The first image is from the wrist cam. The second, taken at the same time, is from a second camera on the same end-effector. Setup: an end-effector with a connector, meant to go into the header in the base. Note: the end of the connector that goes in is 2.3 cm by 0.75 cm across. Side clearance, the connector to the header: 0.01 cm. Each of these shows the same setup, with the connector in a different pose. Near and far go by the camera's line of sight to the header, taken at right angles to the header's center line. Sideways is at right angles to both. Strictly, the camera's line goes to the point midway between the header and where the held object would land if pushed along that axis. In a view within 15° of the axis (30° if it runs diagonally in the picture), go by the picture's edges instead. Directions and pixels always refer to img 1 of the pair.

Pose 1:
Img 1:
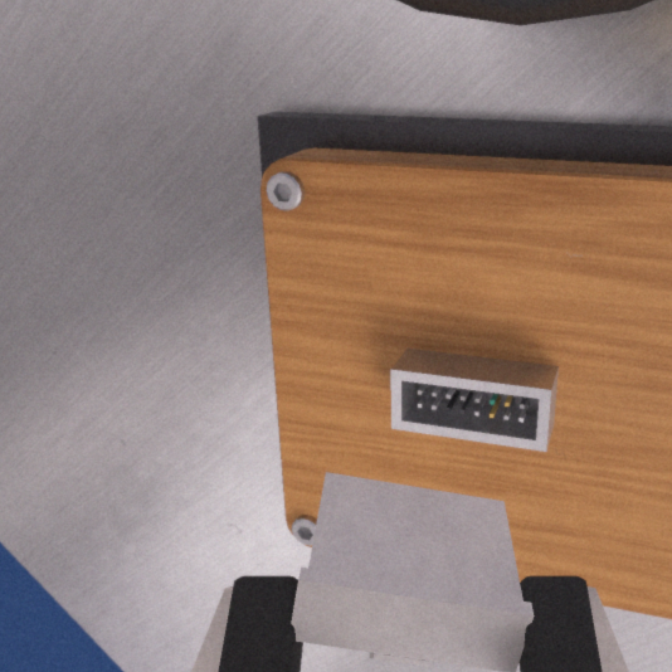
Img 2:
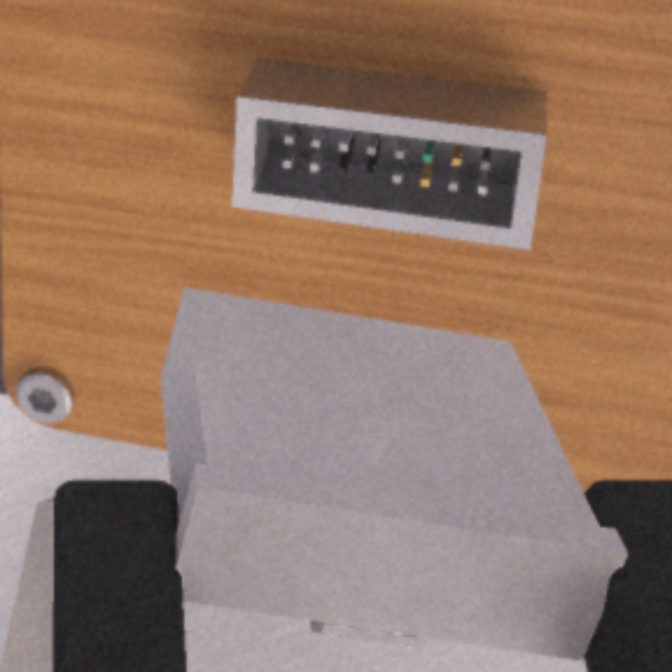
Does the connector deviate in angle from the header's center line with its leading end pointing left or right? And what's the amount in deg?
Left, 15°

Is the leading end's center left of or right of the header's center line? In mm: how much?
Left, 0.9 mm

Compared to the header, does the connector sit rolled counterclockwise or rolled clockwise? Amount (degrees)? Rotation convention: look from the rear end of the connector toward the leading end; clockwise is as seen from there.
Clockwise, 11°

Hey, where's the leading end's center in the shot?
(410, 509)

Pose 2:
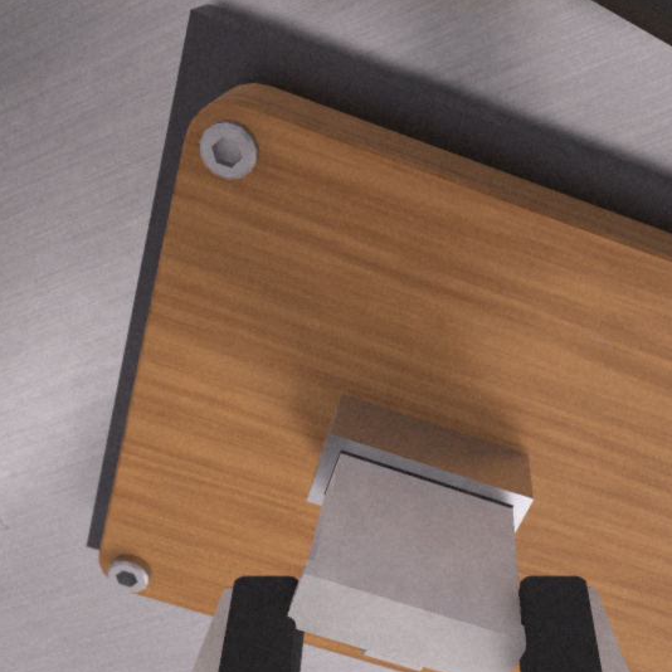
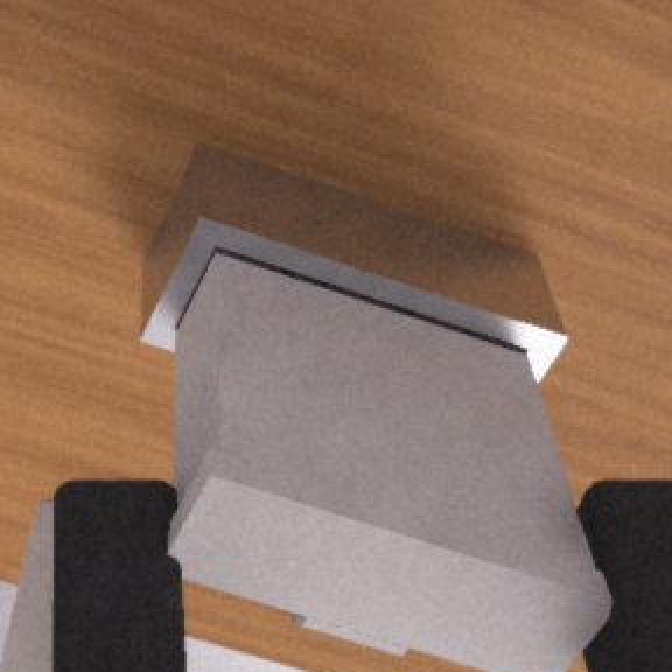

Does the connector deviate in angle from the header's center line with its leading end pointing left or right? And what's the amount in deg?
0°

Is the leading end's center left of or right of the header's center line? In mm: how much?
0.0 mm

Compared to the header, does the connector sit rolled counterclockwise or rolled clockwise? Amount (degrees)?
0°

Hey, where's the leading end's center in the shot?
(418, 501)
